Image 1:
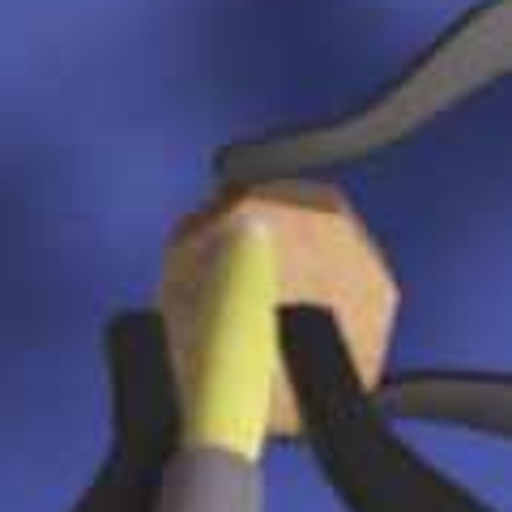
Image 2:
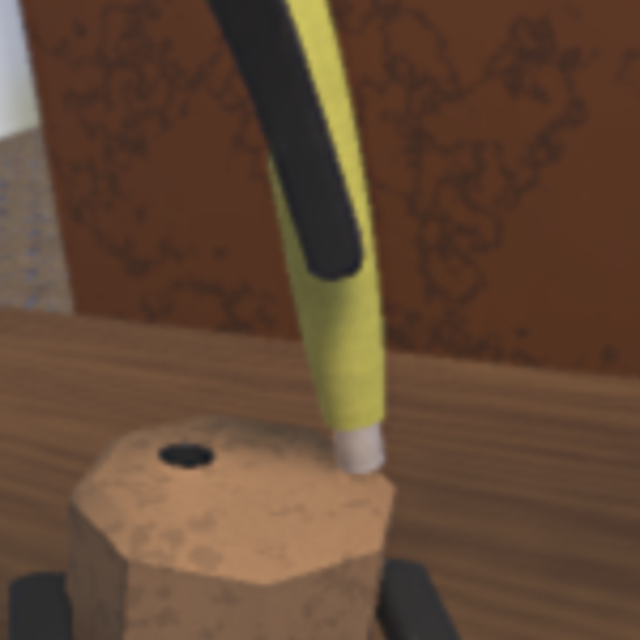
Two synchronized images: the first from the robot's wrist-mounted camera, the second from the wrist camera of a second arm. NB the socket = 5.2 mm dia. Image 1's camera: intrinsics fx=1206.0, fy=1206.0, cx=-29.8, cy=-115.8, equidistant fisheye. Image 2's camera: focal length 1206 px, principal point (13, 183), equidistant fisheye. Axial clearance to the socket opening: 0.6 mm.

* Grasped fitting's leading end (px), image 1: (249, 234)
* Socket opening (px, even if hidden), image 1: (240, 365)
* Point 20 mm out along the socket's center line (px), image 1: (235, 423)
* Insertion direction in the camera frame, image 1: [0.24, 0.07, 0.97]
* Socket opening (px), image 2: (186, 455)
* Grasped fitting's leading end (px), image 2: (360, 463)
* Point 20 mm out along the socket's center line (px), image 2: (197, 260)
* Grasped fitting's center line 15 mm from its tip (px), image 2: (340, 318)
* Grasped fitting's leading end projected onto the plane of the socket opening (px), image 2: (359, 469)
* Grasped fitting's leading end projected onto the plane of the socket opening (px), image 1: (249, 233)
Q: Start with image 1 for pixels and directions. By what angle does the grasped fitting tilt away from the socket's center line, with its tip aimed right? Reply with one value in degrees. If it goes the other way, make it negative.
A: 1.3
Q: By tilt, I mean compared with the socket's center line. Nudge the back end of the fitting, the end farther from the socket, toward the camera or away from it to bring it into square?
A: Toward the camera
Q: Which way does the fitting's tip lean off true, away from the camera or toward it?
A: Toward
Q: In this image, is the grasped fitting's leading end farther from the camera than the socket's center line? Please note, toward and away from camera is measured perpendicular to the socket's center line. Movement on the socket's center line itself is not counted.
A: No
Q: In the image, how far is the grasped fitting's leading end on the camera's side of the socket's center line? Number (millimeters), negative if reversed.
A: 16.9
